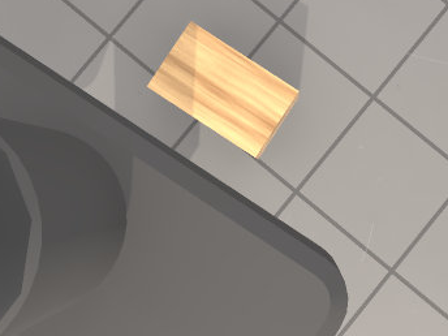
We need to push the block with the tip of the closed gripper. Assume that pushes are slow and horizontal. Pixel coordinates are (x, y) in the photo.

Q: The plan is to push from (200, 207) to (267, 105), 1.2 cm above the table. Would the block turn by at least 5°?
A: Yes.
